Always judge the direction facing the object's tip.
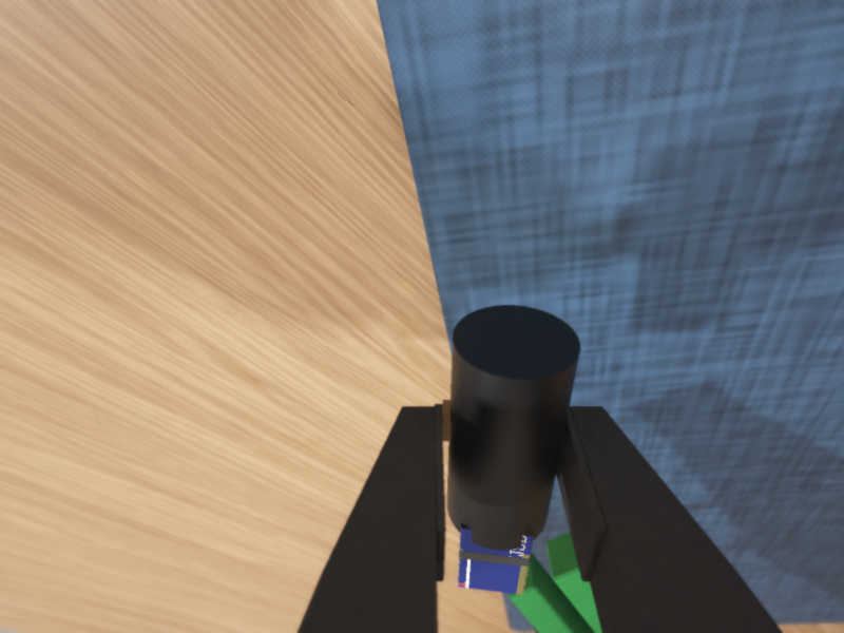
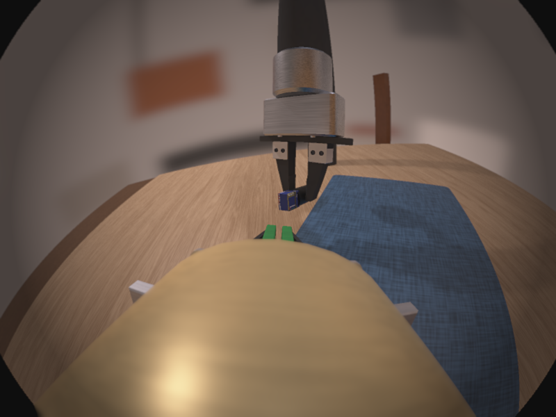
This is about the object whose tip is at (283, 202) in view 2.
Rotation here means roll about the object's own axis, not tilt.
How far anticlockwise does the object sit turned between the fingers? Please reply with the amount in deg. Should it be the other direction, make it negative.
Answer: 7
